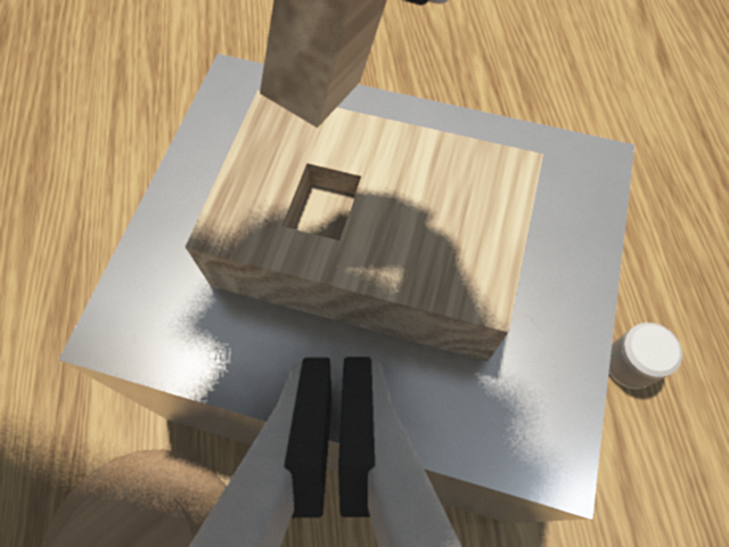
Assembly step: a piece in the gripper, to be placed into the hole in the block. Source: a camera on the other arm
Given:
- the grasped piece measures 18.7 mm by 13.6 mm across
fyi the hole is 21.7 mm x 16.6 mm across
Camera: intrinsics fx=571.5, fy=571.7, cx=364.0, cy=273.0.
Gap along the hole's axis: 45 mm
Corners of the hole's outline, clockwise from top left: (306, 162), (361, 175), (339, 240), (281, 226)

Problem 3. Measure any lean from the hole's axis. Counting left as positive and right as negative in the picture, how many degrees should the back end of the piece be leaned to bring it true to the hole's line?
16.9°

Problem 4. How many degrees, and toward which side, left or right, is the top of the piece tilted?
16.9 degrees, right

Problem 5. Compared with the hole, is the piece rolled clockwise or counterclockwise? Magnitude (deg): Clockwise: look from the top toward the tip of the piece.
Clockwise, 12.7°

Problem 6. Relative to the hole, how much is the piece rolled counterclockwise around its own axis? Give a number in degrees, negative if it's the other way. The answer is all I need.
-12.7
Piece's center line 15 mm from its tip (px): (326, 26)
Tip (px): (311, 88)
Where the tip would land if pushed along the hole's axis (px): (326, 201)

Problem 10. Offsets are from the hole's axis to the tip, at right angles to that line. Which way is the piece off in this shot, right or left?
It's off to the right.

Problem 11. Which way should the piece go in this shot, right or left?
It should go left.
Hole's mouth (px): (322, 200)
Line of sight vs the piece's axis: 50.2°
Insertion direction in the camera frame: [0.01, 0.41, 0.91]

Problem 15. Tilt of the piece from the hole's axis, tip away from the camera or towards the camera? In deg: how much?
Towards, 5.4°

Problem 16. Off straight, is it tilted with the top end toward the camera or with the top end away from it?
Top away
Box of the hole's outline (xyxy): [281, 162, 361, 240]
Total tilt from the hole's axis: 17.7°
